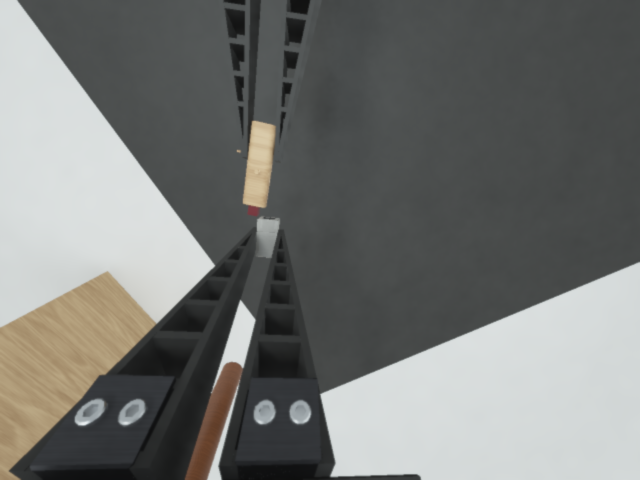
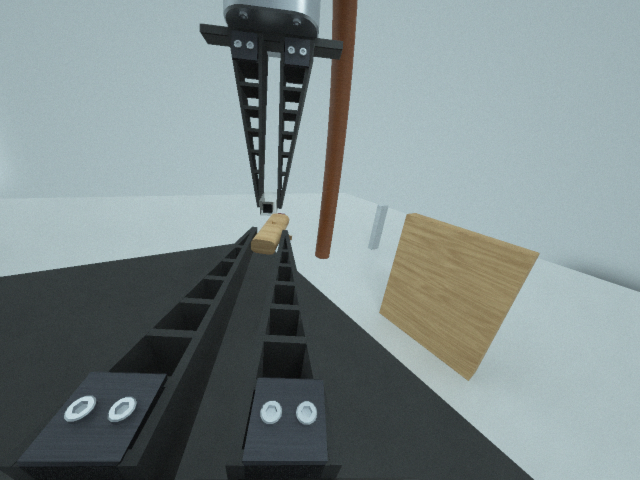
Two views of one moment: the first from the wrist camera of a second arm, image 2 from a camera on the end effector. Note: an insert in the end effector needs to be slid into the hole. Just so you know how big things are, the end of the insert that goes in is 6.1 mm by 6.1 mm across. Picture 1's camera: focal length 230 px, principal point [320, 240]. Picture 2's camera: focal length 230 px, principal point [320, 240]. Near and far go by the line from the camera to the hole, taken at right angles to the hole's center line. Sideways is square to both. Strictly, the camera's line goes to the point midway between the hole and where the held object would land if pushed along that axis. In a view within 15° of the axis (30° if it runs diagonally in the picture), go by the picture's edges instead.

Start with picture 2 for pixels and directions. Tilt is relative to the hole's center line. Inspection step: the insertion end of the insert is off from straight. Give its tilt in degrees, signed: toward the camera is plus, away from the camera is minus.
-2°
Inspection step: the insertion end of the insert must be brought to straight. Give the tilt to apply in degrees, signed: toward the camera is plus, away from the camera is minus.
2°
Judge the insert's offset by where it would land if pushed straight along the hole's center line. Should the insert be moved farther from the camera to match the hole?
No
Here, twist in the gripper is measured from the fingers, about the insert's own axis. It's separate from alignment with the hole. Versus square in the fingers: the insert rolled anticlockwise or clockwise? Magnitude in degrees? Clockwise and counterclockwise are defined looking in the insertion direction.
Hard to tell from this view: probably between 18° clockwise and 15° anticlockwise. A closer look or another angle would help.
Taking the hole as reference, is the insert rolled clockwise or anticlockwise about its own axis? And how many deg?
Hard to tell from this view: somewhere between 14° clockwise and 18° anticlockwise. I'd look again from closer, or from another side.
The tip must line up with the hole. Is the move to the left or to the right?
left
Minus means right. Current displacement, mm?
-12.1 mm
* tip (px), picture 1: [253, 214]
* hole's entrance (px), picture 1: [269, 218]
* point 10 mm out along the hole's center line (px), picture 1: [269, 202]
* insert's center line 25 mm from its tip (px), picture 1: [258, 175]
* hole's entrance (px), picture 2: [267, 208]
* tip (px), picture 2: [281, 216]
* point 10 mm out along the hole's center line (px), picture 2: [265, 213]
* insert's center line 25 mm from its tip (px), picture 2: [274, 228]
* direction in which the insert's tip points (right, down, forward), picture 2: [0.04, -0.41, 0.91]
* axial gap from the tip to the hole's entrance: 0.6 mm
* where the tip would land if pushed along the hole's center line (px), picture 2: [281, 216]
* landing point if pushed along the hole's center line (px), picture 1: [253, 215]
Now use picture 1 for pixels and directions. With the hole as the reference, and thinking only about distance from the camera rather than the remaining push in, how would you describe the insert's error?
Further from the camera than the target
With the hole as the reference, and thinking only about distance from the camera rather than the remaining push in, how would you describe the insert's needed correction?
Closer to the camera
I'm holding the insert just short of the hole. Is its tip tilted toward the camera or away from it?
Away from the camera.
